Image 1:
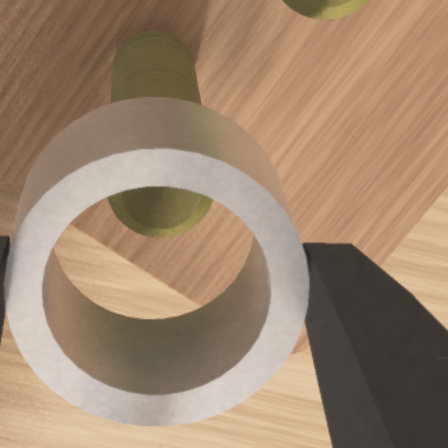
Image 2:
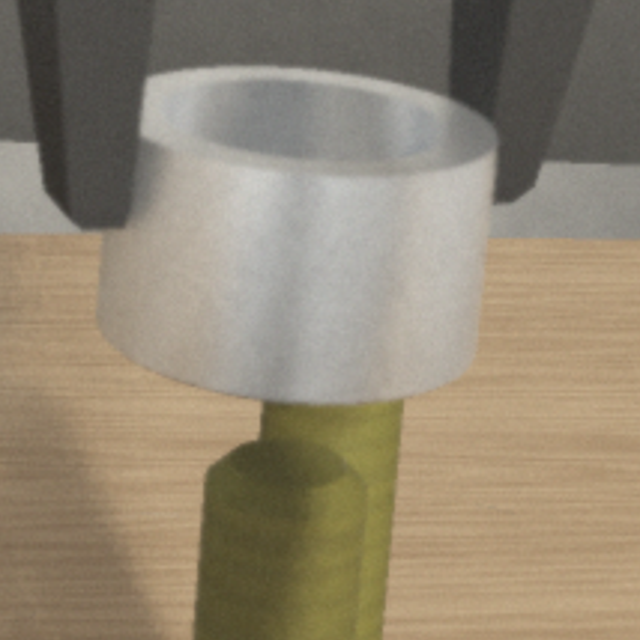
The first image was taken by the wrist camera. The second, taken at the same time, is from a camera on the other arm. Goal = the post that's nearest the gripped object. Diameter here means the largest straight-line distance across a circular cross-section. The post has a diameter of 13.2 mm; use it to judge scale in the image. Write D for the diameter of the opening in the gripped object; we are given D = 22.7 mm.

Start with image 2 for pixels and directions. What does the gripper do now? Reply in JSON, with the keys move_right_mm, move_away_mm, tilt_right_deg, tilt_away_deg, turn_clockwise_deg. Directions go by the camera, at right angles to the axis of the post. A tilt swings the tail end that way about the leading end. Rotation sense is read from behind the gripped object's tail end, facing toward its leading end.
{"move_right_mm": 1.1, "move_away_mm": 0.5, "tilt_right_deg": 0, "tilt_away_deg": 0, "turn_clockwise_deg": 0}
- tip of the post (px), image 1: [161, 192]
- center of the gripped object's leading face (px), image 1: [152, 227]
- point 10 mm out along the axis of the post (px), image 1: [163, 223]
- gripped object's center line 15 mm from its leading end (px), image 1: [155, 282]
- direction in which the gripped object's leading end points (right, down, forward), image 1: [0.01, -0.40, 0.92]
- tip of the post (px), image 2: [288, 462]
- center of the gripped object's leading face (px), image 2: [285, 331]
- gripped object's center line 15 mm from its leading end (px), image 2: [300, 151]
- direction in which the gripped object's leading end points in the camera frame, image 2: [-0.07, 0.98, 0.18]
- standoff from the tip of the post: 11.2 mm
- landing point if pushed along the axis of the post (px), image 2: [274, 463]
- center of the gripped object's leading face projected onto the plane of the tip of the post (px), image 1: [151, 192]
